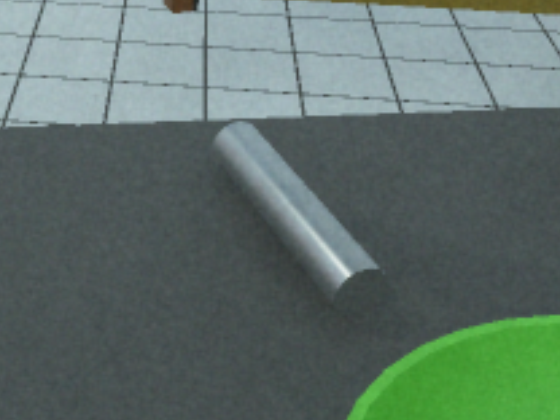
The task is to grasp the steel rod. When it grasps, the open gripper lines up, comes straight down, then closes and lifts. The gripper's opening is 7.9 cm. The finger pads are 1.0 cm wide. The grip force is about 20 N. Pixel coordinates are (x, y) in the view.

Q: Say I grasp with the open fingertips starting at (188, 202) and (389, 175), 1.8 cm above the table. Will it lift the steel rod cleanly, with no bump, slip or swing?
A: No
